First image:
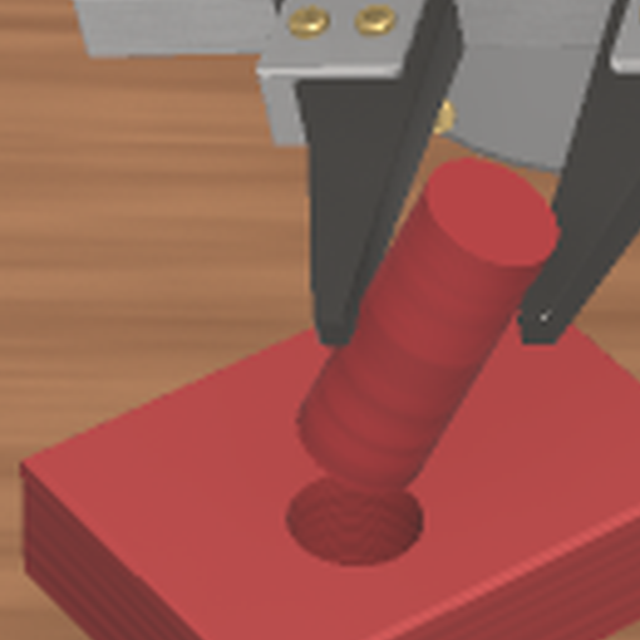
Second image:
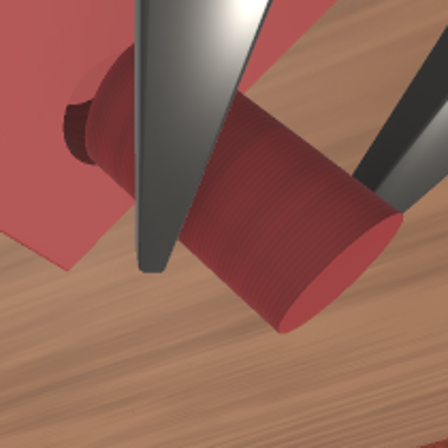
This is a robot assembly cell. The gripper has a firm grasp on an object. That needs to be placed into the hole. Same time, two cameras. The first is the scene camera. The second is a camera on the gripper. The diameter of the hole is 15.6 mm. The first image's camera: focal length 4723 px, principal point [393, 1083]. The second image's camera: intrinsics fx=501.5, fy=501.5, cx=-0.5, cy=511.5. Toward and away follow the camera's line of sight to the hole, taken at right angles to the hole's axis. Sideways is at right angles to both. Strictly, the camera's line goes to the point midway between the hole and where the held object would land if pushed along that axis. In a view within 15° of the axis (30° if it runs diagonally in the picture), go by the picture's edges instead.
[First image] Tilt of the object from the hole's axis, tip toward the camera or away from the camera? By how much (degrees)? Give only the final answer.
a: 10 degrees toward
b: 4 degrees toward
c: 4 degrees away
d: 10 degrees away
c
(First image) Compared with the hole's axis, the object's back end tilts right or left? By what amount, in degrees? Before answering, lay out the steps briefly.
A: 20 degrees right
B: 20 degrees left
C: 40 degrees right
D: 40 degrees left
Tip at [359, 440]
30 mm back along its center line: [464, 260]
If it were straight, that would be at [368, 229]
The difference has a component of 97.3 px right
At about 9.28 px/mm, that's 97.3 / 9.28 = 10.5 mm
Its back end leans asin(10.5 / 30) = 20° that way, so its tip points left
So: A
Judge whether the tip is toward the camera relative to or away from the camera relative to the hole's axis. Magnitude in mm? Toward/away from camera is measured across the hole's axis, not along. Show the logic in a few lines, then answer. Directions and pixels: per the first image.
The first image: tip at [359, 440], hole at [355, 519]
The second image: tip at [130, 105], hole at [112, 113]
Let g be the gap along the axis, d the offset away from the first image's camera, and s the offset to the right in the first image
s ≈ 0.1 mm
In the first image it looks 8.9 mm out along the axis: 0.74 g + 0.67 d = 8.9
In the second image it looks 0.6 mm out along the axis: 0.62 g - 0.72 d + 0.32 s = 0.6
Solving: g = 7.2 mm, d = 5.4 mm
So: away, 5.4 mm
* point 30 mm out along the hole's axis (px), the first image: [363, 312]
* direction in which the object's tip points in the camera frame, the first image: [-0.38, 0.54, 0.75]
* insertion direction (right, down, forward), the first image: [-0.04, 0.65, 0.76]
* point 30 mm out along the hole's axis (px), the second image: [181, 257]
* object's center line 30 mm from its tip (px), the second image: [288, 239]
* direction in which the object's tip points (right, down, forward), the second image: [-0.56, -0.78, 0.30]
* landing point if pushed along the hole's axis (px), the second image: [114, 74]
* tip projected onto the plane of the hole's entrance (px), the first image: [357, 487]
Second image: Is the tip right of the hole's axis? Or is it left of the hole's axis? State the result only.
right
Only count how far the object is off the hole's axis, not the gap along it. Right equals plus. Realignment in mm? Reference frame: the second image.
-2.4 mm
